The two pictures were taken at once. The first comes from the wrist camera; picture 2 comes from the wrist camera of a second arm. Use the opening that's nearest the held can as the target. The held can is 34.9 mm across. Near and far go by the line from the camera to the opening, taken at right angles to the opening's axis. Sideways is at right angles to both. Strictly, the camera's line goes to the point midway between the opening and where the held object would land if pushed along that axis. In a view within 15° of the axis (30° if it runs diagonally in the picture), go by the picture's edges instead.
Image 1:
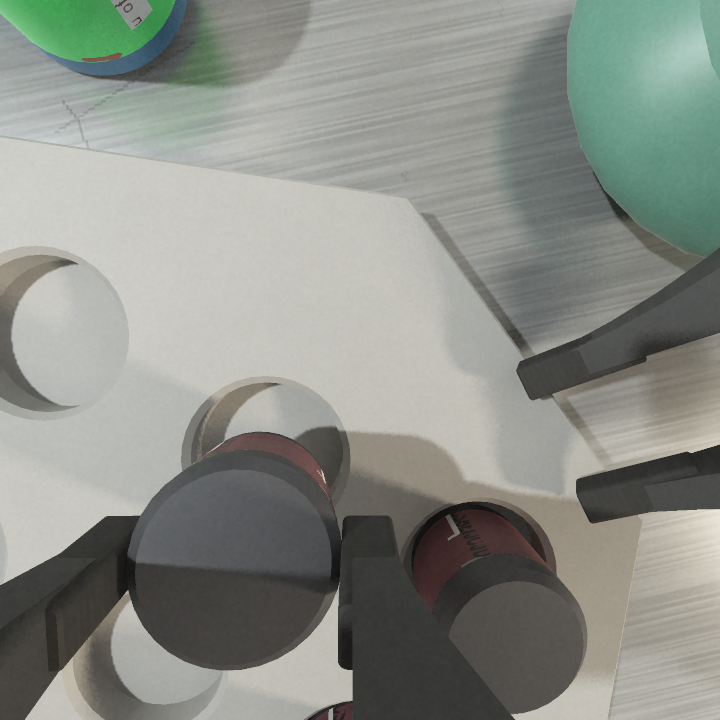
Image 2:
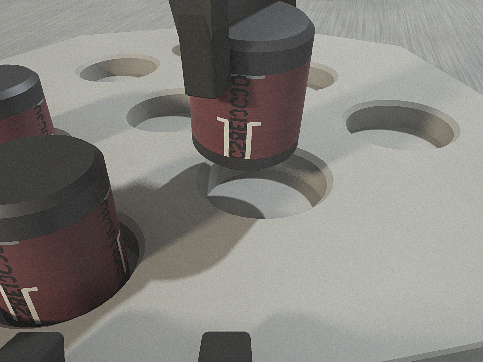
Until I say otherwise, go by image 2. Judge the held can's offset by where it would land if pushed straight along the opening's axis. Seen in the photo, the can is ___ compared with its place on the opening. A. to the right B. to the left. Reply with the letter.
B
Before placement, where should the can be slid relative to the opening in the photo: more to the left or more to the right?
It should be slid more to the right.
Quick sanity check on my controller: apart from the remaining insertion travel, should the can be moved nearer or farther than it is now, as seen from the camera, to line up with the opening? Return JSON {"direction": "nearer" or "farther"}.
{"direction": "nearer"}
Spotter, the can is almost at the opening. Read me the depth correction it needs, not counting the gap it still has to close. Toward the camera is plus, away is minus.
+2.7 mm
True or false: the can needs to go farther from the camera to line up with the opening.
False
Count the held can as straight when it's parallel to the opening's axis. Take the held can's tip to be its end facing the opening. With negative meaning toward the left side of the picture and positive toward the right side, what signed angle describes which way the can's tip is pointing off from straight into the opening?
-4°
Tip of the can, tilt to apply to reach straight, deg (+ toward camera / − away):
8°
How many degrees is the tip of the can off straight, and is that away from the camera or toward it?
8°, away from the camera
